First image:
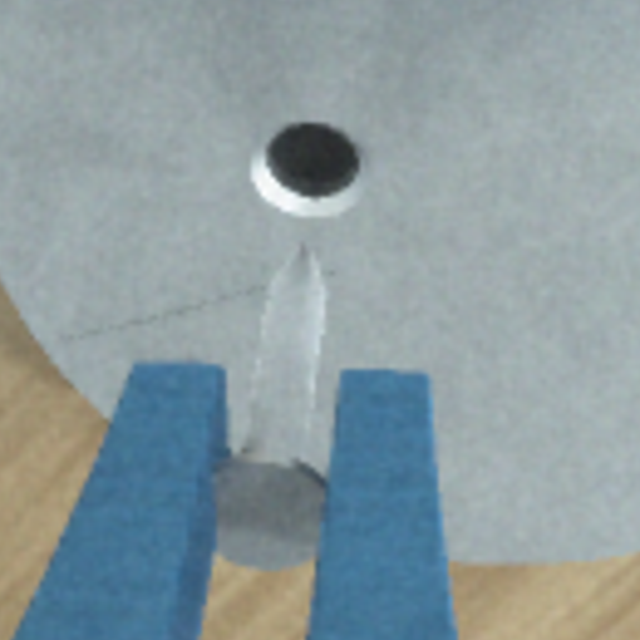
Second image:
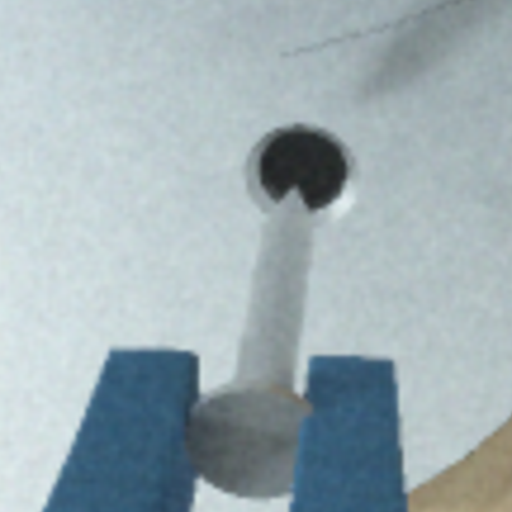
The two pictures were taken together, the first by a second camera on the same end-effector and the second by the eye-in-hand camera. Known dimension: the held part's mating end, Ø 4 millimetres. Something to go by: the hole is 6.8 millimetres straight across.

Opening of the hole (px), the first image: (311, 169)
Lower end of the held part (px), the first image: (304, 245)
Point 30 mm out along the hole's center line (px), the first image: (271, 467)
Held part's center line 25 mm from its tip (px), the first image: (270, 472)
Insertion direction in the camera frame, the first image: [0.03, -0.72, 0.69]
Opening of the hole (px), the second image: (302, 177)
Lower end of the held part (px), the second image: (294, 190)
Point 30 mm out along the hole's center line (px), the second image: (263, 388)
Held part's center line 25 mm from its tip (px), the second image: (260, 403)
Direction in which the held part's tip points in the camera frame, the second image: [0.03, -0.64, 0.77]
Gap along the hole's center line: 6.1 mm
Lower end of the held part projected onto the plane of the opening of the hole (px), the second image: (301, 153)
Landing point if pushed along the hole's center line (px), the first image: (312, 191)
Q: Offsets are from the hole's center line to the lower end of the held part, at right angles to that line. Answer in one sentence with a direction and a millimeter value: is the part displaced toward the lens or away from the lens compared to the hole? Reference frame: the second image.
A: It is displaced 1.9 mm toward the lens.
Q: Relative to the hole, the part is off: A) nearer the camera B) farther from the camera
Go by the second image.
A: A
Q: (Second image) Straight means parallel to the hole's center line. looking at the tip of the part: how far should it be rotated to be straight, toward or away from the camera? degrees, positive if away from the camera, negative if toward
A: +6°
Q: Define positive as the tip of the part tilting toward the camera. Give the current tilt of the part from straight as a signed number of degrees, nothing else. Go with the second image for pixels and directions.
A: 6
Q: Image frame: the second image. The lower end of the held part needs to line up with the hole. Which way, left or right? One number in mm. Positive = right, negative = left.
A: 0.3
